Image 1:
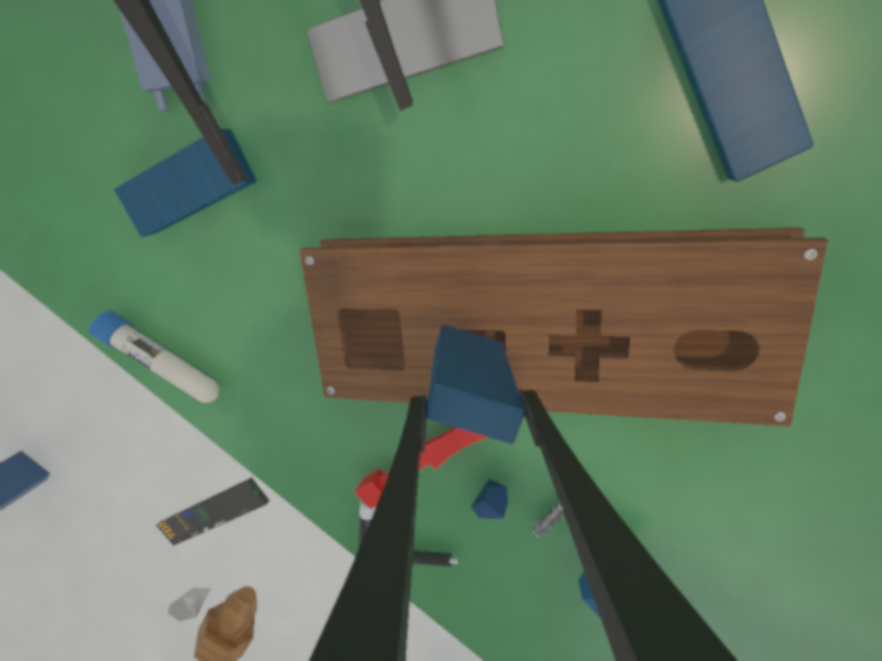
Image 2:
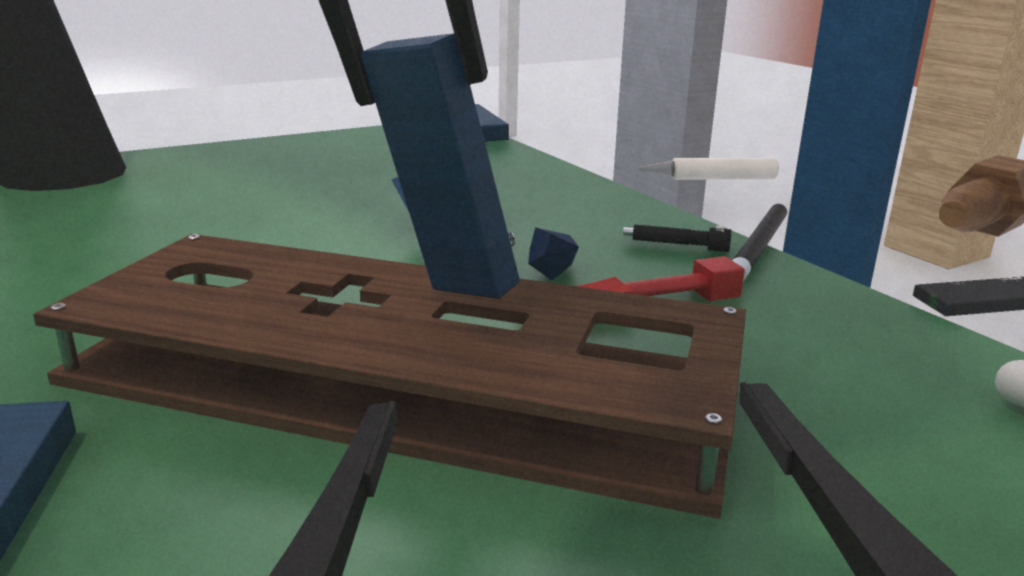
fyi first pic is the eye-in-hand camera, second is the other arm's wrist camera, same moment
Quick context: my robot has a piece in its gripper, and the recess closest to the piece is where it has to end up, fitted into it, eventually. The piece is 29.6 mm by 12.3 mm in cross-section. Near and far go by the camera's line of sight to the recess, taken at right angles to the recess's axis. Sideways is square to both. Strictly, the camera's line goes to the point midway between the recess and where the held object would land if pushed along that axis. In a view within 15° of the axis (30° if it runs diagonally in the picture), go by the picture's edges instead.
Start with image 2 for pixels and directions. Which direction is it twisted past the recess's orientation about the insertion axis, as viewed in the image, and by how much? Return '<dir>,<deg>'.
clockwise,20

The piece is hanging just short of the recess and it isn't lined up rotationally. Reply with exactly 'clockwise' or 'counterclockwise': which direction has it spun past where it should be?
clockwise

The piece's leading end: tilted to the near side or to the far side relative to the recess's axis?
far side

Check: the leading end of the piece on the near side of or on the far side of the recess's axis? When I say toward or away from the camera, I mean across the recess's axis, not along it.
near side

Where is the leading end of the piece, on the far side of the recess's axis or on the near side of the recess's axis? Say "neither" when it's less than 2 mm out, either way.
near side

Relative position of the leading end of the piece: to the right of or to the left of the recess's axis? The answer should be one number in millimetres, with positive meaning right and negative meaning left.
-1.5

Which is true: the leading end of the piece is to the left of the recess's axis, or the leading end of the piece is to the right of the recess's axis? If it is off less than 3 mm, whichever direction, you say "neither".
neither

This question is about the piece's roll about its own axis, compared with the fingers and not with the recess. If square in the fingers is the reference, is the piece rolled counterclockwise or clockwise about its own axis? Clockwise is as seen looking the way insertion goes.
clockwise

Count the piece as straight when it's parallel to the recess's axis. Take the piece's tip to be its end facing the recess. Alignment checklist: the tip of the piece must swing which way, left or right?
left

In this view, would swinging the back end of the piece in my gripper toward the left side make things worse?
Yes

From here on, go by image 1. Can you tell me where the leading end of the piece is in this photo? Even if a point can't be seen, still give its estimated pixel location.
[468, 344]

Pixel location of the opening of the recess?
[473, 343]

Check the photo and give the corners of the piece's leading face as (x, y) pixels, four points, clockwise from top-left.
[443, 325], [500, 343], [493, 363], [436, 346]

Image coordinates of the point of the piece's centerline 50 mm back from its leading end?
[472, 381]

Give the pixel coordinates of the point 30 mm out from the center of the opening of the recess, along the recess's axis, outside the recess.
[460, 369]

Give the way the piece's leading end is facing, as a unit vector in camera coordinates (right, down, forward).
[0.03, -0.25, 0.97]

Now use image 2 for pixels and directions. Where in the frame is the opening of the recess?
[480, 315]

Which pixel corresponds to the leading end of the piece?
[476, 286]

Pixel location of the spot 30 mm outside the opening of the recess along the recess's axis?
[481, 232]

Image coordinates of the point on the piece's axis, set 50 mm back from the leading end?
[435, 143]

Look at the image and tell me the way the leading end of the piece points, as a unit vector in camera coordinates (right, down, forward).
[0.23, 0.87, 0.43]

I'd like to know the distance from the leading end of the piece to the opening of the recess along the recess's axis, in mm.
12.3 mm

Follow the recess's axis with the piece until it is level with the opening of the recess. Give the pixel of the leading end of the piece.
[476, 320]

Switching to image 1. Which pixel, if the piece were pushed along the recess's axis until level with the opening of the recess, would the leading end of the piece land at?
[473, 335]

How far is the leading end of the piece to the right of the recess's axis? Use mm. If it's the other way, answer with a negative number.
-1.8

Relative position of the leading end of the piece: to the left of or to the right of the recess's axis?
left

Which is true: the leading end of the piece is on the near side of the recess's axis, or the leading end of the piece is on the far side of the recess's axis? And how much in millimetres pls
near side, 3.8 mm

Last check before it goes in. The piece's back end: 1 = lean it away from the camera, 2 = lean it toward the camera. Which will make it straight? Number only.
1
